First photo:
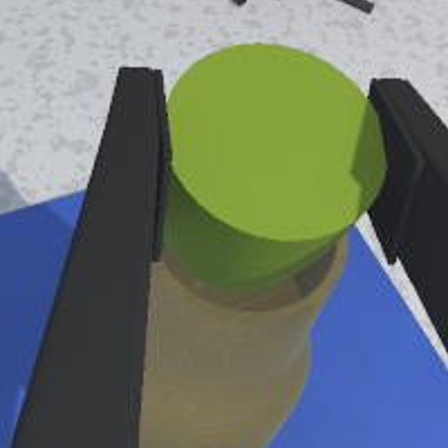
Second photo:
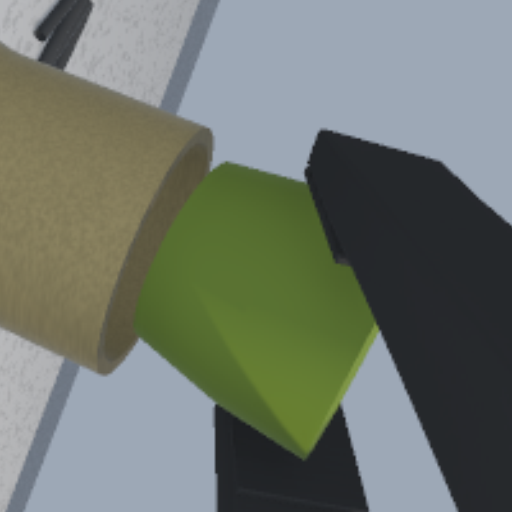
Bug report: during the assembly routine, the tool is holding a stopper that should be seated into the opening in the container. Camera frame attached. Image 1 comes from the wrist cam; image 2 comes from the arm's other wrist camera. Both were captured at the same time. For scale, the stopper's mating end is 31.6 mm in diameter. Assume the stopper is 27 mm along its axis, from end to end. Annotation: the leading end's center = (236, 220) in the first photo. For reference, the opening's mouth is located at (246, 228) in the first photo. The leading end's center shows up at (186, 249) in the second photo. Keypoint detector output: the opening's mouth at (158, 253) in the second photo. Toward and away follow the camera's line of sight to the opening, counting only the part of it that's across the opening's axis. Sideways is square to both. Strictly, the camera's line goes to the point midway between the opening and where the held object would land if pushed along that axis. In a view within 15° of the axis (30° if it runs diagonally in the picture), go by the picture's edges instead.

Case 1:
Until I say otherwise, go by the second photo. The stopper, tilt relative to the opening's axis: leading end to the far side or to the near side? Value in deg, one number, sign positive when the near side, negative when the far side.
-4

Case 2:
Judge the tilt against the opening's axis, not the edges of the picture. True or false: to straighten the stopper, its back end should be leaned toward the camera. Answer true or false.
false

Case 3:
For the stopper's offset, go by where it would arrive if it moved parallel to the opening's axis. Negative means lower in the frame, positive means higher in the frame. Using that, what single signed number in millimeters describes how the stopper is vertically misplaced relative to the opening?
+1.9 mm

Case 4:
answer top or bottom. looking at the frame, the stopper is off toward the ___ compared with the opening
top

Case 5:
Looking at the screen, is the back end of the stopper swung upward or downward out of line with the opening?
downward

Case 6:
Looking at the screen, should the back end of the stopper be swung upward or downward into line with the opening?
upward

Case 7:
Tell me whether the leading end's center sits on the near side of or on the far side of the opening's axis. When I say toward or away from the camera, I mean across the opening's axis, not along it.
Near side

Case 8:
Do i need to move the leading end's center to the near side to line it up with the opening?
No

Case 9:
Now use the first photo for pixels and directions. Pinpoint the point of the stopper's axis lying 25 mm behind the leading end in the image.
(274, 143)

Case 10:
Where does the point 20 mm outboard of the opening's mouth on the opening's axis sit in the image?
(269, 160)

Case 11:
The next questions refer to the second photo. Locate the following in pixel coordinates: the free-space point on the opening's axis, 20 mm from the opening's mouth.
(294, 311)

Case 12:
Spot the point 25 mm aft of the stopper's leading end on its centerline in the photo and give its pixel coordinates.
(352, 337)

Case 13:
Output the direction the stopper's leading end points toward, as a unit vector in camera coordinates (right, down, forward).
[-0.84, -0.43, 0.32]

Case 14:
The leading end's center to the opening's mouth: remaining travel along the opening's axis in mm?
3.6 mm

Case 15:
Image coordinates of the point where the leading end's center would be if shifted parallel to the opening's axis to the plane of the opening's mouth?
(161, 239)

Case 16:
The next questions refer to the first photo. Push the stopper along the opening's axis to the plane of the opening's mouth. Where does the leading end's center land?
(232, 232)
